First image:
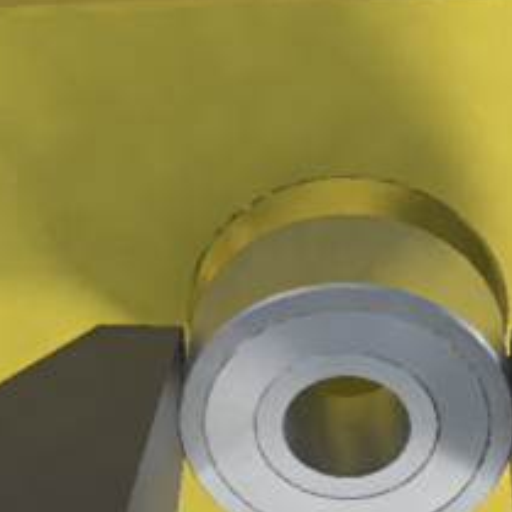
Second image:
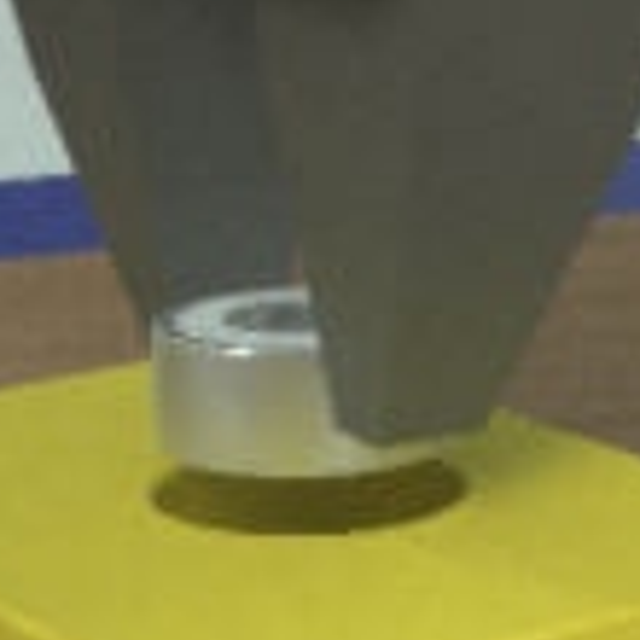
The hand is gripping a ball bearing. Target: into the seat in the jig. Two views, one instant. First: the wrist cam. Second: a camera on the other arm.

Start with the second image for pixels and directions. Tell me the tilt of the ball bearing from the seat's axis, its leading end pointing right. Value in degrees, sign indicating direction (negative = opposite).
0
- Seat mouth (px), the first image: [347, 316]
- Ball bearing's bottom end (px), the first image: [347, 349]
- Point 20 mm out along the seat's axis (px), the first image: [346, 450]
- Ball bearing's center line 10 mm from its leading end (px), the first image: [346, 416]
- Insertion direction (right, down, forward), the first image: [0.02, -0.46, 0.89]
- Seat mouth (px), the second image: [307, 487]
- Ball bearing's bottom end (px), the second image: [306, 433]
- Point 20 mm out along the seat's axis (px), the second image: [304, 285]
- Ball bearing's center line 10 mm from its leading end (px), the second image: [304, 332]
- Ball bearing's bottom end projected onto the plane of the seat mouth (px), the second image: [307, 487]
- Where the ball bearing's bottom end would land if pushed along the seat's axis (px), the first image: [347, 316]
